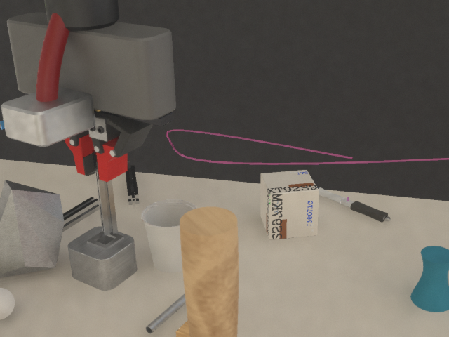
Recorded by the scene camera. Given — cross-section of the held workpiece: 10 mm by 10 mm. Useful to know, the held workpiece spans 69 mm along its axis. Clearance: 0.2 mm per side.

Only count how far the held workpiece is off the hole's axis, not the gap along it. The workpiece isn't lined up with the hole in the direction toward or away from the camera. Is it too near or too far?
Too far
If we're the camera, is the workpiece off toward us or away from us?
away from us
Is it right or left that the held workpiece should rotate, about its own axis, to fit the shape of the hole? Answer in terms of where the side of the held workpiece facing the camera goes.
Right
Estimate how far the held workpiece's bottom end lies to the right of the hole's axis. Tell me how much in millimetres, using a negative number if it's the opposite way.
4.2
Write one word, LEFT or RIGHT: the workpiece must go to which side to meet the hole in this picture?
LEFT
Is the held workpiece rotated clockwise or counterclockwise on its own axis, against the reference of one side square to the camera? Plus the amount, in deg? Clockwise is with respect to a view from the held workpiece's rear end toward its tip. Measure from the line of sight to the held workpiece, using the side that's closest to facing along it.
Can't tell exactly from this view: somewhere between 1° clockwise and 35° counterclockwise. I'd look again from closer, or from another side.
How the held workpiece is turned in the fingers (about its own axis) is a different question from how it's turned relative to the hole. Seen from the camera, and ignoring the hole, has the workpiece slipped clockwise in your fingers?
Yes
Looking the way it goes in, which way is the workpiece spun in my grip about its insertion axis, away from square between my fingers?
Clockwise
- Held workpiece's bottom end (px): [110, 231]
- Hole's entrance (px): [105, 238]
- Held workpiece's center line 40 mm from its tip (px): [104, 185]
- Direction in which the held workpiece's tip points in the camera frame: [0.03, 0.91, 0.42]
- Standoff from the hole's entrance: 4.0 mm
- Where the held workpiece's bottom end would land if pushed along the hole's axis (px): [110, 235]
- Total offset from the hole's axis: 5.6 mm
